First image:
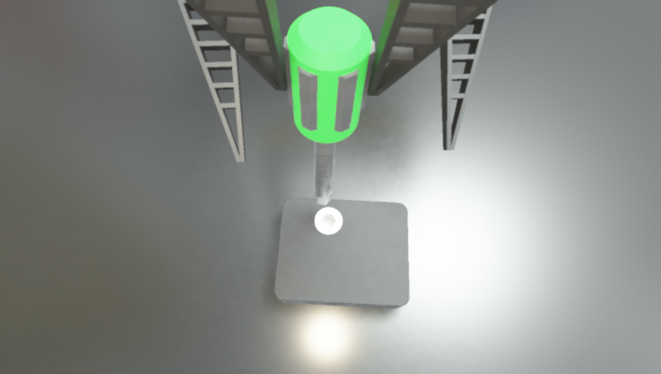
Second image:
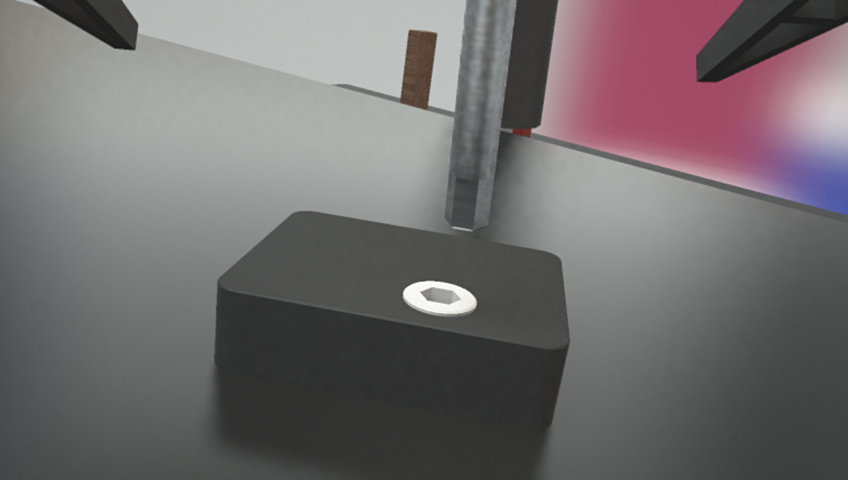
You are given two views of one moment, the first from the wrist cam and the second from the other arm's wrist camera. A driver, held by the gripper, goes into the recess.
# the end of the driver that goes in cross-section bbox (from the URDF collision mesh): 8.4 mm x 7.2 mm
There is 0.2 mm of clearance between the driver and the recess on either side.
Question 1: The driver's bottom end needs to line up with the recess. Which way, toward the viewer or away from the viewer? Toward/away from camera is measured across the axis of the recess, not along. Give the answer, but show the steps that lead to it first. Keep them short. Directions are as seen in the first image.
The first image: tip at (322, 198), recess at (328, 220)
The second image: tip at (465, 224), recess at (440, 295)
Let g be the gap along the axis, d the offset away from the first image's camera, and s the offset to the right in the first image
s ≈ -2.3 mm
In the first image it looks 11.3 mm out along the axis: 0.28 g + 0.96 d + 0.02 s = 11.3
In the second image it looks 13.9 mm out along the axis: 0.92 g - 0.39 d - 0.02 s = 13.9
Solving: g = 17.9 mm, d = 6.6 mm
=> Toward
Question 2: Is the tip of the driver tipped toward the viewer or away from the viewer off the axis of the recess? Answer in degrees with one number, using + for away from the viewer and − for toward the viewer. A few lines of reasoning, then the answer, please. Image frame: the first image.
If it were straight, the driver would be seen about 19° from end-on
It's seen about 23° from end-on
Its back end leans 23 - 19 = 4° away from the viewer, so its tip points toward the viewer
=> -4
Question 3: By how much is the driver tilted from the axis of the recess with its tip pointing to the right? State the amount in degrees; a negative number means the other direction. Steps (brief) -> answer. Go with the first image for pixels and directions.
Tip at (322, 198)
50 mm back along its center line: (324, 148)
If it were straight, that would be at (319, 155)
The difference has a component of 5.9 px to the right
At about 2.54 px/mm, that's 5.9 / 2.54 = 2.3 mm
Its back end leans asin(2.3 / 50) = 3° that way, so its tip points to the left
=> -3
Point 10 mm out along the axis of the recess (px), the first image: (328, 215)
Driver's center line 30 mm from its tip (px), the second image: (484, 61)
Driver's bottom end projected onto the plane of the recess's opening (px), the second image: (452, 310)
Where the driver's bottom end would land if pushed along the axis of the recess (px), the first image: (323, 209)
